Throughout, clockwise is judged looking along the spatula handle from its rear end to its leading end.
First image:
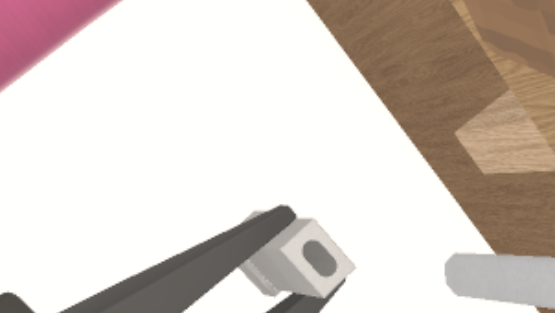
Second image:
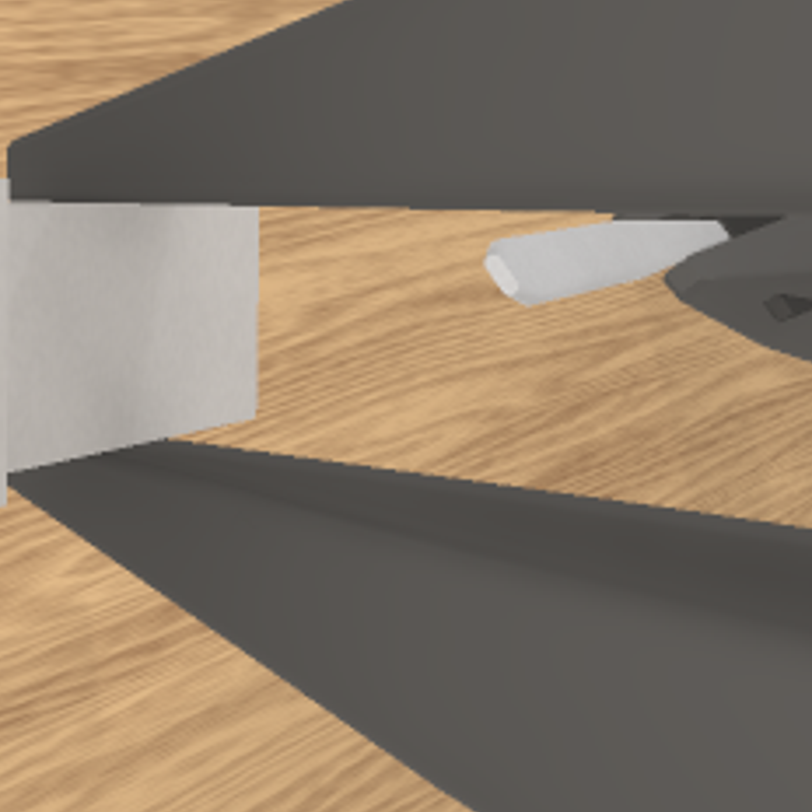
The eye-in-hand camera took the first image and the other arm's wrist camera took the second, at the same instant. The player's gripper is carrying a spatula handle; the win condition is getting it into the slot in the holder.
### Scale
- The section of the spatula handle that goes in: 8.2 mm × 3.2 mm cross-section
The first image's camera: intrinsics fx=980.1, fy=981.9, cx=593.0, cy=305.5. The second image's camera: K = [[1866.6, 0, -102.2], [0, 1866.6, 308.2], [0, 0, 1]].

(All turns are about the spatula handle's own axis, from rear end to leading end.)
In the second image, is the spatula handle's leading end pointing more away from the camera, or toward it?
Toward

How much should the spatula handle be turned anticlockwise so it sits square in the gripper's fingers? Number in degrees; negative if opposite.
-4

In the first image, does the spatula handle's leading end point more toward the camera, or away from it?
Away
